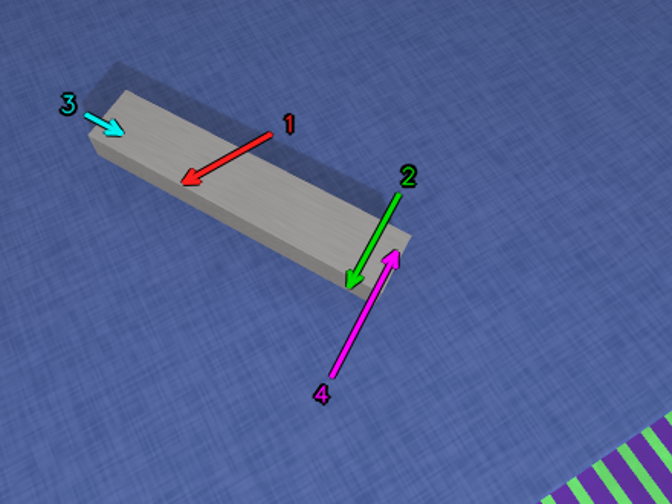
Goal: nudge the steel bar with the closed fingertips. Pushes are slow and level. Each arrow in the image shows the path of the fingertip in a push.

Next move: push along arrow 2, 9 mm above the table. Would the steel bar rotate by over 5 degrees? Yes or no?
Yes
